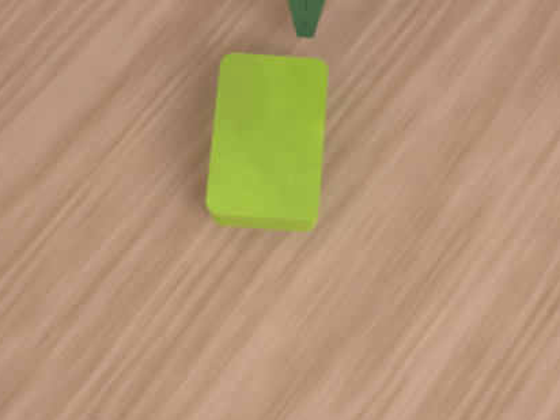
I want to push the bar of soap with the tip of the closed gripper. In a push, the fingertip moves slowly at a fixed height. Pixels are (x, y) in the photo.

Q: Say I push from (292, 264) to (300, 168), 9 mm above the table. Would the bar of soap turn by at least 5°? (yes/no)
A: yes

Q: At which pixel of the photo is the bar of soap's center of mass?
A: (269, 142)

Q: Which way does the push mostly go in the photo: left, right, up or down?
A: up
